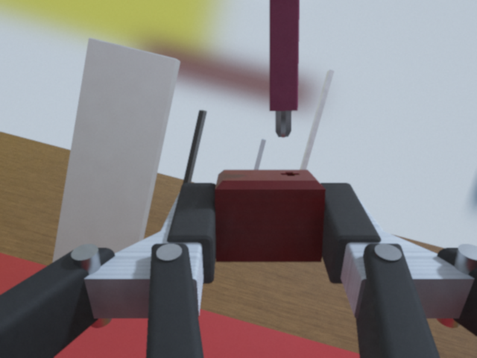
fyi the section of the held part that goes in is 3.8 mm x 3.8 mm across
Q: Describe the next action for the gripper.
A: Roll the held part 6.4° counterclockwise, as seen from its back end. Shift the held part 2 mm right. Then slide it straight in.
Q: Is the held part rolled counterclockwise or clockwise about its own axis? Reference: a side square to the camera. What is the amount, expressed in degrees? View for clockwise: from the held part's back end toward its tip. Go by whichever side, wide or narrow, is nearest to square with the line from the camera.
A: Can't tell exactly from this view: somewhere between 11.0° clockwise and 19.0° counterclockwise. I'd look again from closer, or from another side.
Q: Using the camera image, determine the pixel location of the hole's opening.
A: [290, 173]
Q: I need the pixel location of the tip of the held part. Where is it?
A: [283, 136]
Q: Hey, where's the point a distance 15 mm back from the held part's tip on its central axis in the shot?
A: [283, 71]
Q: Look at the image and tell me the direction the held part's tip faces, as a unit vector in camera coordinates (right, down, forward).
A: [0.02, 0.98, 0.22]
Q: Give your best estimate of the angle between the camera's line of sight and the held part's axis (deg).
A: 82.7
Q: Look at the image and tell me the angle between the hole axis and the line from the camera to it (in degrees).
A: 77.2
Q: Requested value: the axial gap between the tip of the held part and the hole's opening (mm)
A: 9
